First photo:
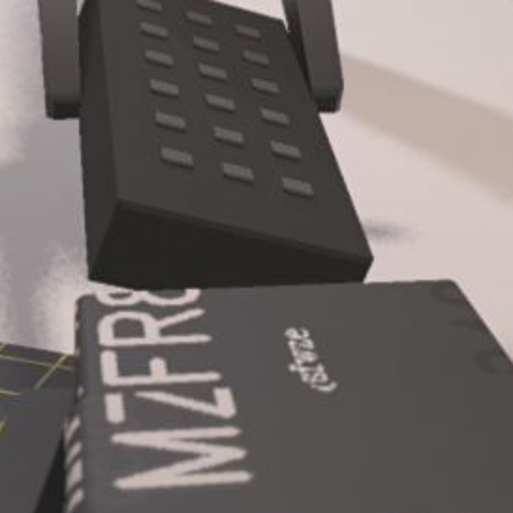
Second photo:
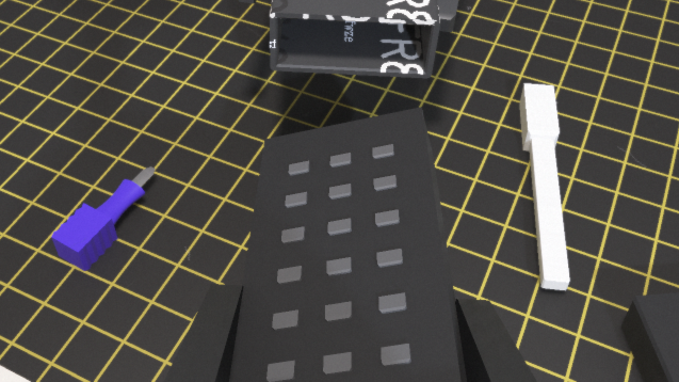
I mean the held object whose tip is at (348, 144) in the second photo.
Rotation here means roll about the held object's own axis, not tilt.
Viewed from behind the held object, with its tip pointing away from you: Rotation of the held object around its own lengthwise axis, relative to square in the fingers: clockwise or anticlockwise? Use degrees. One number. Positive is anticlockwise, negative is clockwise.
17.4
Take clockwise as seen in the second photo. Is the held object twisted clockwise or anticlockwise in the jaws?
Anticlockwise
